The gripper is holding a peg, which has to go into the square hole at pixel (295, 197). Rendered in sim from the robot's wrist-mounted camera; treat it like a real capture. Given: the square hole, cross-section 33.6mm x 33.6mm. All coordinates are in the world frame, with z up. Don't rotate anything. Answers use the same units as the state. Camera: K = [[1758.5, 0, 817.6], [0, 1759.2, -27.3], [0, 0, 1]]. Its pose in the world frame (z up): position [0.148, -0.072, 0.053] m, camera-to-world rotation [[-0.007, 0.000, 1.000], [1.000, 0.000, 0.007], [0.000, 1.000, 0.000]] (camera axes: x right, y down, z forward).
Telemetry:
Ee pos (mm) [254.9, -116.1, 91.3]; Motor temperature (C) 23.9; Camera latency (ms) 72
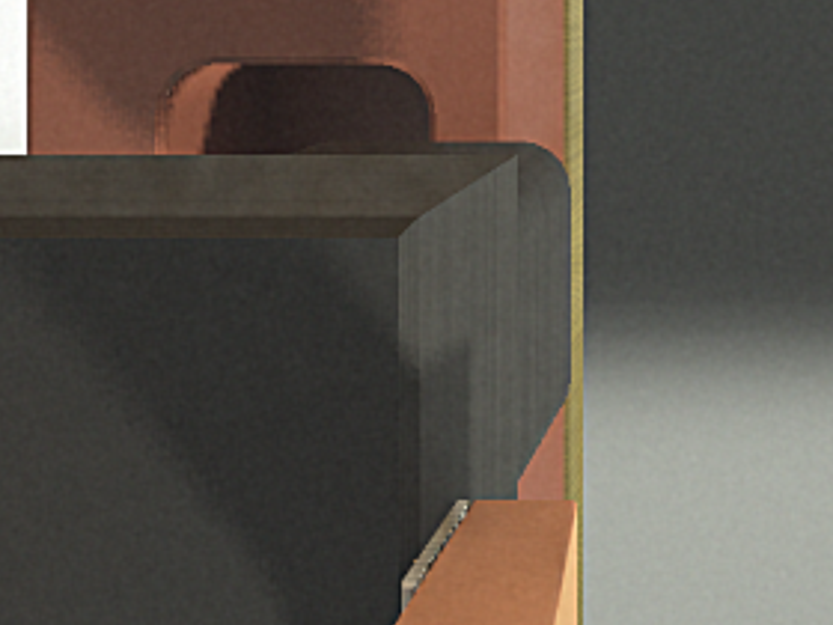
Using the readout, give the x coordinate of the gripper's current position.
254.9 mm

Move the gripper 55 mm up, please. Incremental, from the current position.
[0.0, 0.0, 55.0]
